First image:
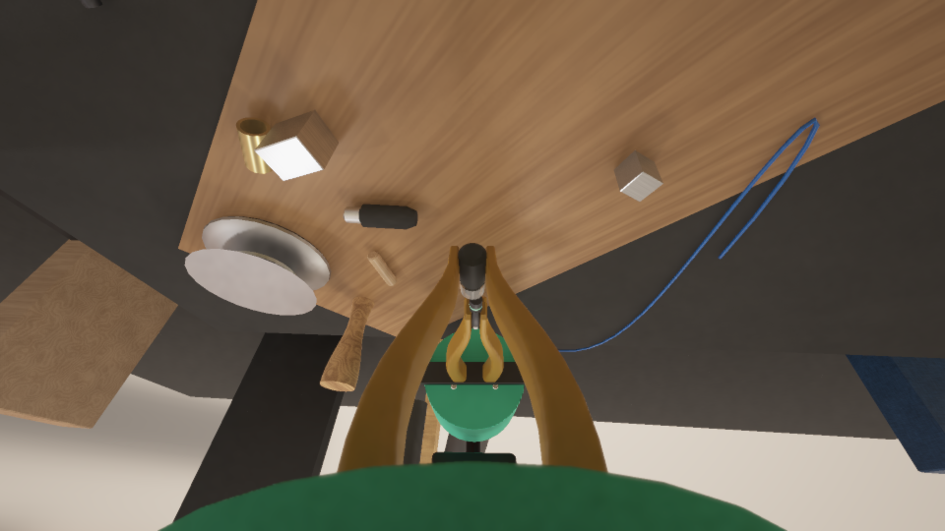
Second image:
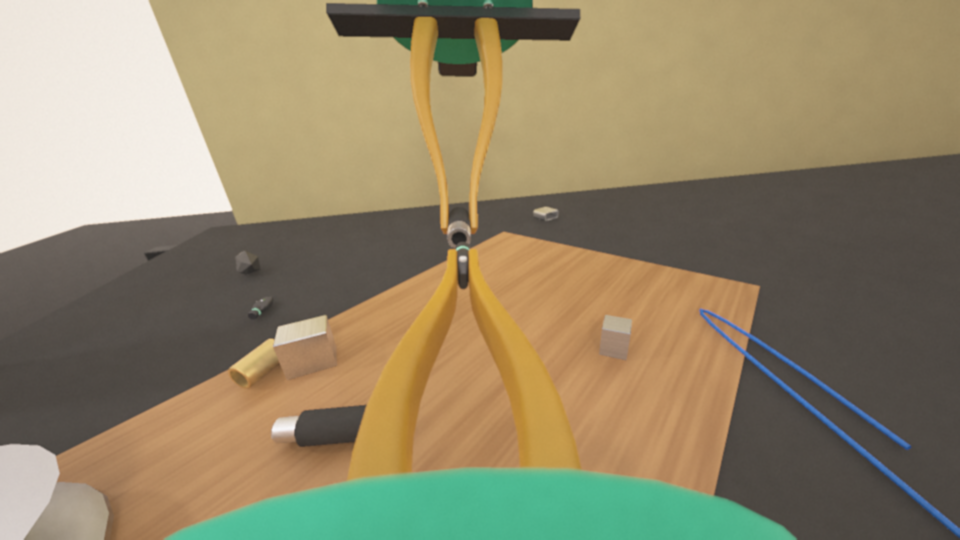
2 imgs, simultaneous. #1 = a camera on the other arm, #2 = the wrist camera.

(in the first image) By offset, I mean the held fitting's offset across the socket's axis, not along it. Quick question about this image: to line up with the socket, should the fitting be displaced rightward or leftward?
It should be displaced leftward.

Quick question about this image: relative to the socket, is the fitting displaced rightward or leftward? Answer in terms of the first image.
It's displaced rightward.

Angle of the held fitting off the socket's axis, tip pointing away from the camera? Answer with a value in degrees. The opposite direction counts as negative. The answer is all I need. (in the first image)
0
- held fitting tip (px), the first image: (475, 299)
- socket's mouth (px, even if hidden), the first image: (472, 289)
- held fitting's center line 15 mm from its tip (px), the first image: (475, 311)
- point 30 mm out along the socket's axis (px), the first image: (472, 314)
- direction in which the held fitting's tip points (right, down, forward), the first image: [0.00, -0.54, -0.84]
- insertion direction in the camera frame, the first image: [0.00, -0.54, -0.84]
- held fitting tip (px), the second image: (462, 248)
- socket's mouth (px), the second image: (459, 238)
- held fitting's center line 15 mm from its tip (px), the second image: (463, 264)
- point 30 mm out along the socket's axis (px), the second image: (458, 269)
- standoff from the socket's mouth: 10.6 mm
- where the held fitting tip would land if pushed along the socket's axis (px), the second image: (462, 238)
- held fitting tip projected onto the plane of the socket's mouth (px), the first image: (476, 289)

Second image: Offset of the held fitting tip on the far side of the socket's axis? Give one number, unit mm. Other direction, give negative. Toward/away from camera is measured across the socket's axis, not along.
-0.1
